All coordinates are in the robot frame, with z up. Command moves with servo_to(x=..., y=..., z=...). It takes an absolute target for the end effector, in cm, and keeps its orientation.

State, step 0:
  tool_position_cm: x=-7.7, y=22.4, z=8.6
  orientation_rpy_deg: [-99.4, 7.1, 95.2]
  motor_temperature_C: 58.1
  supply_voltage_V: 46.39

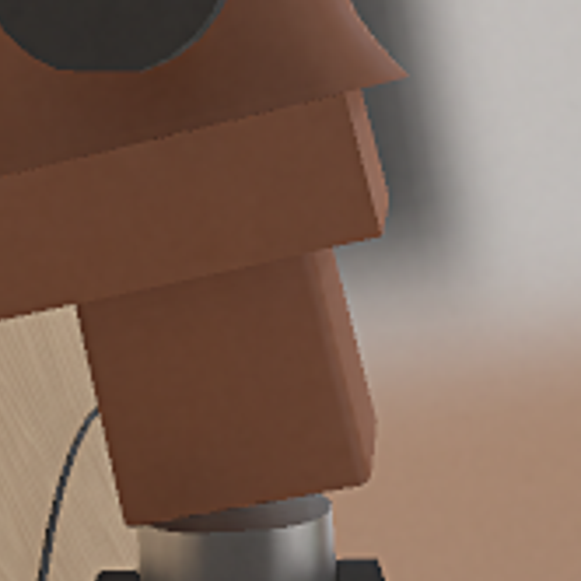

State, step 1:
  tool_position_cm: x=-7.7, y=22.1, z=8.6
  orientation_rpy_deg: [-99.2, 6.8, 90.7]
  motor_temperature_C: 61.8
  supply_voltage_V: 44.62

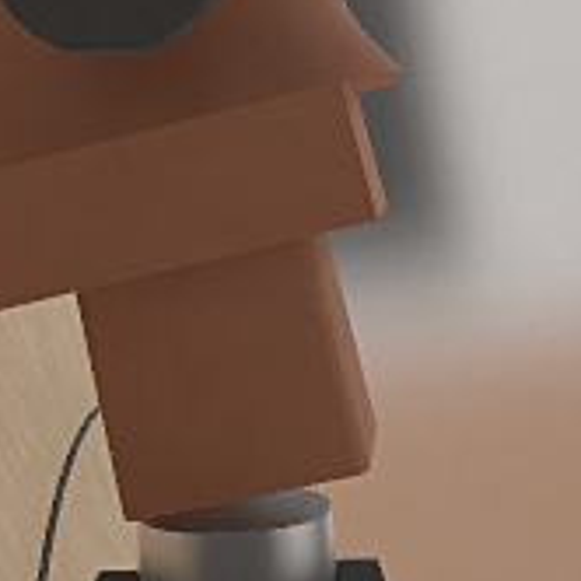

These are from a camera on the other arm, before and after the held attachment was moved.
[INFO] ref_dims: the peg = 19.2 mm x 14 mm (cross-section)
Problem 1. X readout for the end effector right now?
-7.7
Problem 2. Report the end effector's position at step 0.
x=-7.7, y=22.4, z=8.6
